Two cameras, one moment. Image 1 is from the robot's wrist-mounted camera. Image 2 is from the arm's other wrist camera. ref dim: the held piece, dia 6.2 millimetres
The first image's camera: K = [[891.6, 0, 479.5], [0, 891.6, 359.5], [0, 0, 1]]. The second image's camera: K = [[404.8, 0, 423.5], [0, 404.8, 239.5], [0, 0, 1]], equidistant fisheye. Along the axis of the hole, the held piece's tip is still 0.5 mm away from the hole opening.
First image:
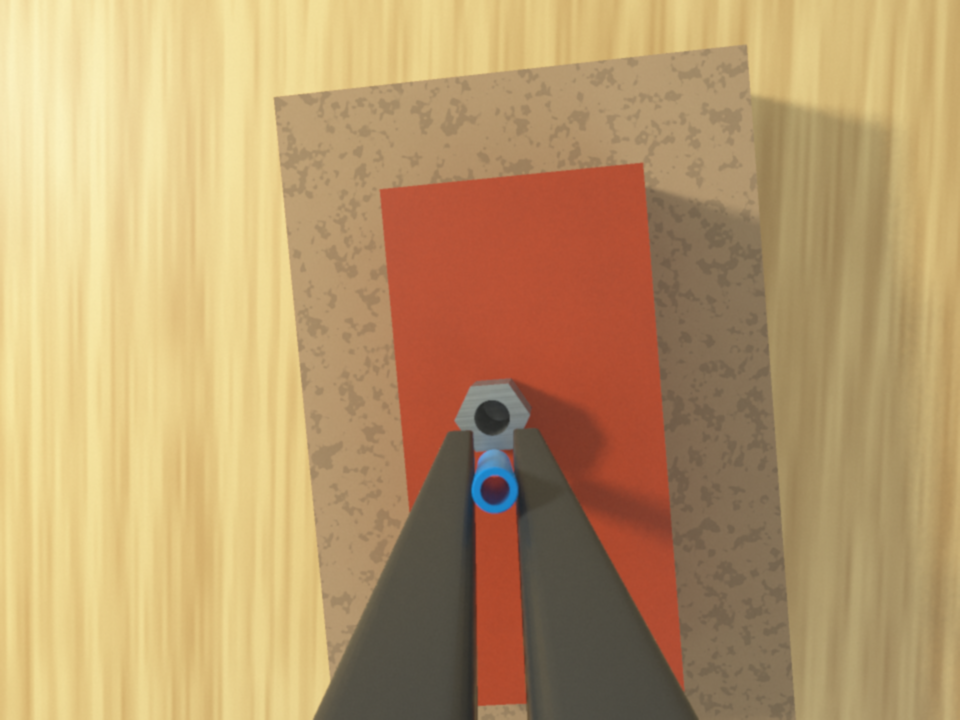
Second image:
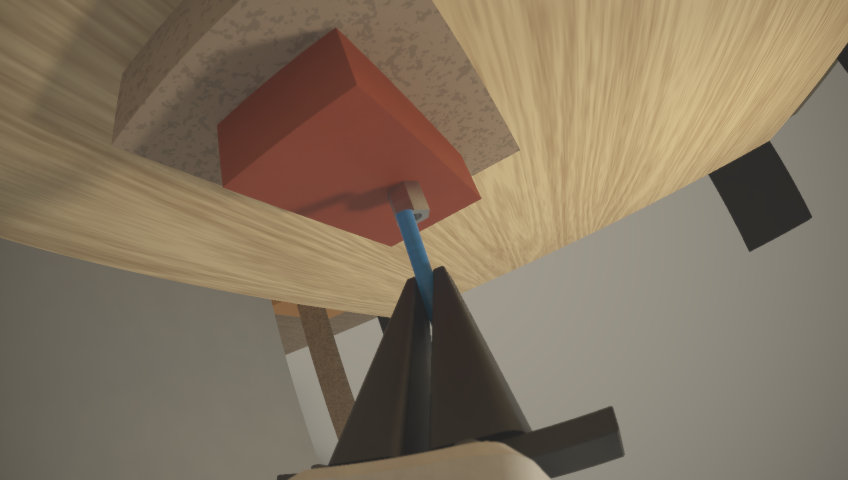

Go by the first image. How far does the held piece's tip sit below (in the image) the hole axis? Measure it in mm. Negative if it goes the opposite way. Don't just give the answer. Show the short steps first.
Leading end at (494, 466), hole at (492, 417)
Gap along the axis ≈ 0.5 mm
Pushed straight in, it lands at (494, 465)
Its miss has a component of 48.0 px toward the bottom of the picture
Scale that way ≈ 5.34 px/mm
Offset = 48.0 / 5.34 = 9.0 mm
Answer: 9.0
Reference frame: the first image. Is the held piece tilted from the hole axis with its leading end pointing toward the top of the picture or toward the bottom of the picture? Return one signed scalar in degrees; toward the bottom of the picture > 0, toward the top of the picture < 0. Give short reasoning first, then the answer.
Leading end at (494, 466)
30 mm back along its center line: (494, 480)
If it were straight, that would be at (481, 500)
The difference has a component of 20.1 px toward the top of the picture
At about 6.51 px/mm, that's 20.1 / 6.51 = 3.1 mm
Its tail end leans asin(3.1 / 30) = 6° that way, so its leading end points toward the bottom of the picture
Answer: 6
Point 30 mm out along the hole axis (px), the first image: (478, 441)
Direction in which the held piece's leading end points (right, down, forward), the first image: [0.01, 0.05, 1.00]
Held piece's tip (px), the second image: (403, 213)
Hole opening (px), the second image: (413, 218)
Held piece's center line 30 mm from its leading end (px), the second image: (430, 294)
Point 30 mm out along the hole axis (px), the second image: (442, 292)
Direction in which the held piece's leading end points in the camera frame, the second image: [-0.31, -0.92, 0.23]
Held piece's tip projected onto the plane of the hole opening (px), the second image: (403, 211)
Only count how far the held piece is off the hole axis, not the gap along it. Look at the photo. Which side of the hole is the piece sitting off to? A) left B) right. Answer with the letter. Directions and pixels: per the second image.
A
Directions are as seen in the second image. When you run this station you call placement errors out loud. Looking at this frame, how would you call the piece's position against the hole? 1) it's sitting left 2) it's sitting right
1
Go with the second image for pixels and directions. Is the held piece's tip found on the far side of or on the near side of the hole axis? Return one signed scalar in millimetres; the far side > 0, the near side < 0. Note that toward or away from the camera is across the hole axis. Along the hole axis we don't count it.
-8.6
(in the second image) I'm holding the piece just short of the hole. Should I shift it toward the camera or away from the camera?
I should shift it away from the camera.
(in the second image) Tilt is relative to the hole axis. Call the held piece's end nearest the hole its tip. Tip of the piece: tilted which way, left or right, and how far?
2° to the right
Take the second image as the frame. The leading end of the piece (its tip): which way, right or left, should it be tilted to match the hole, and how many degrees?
Left, 2°
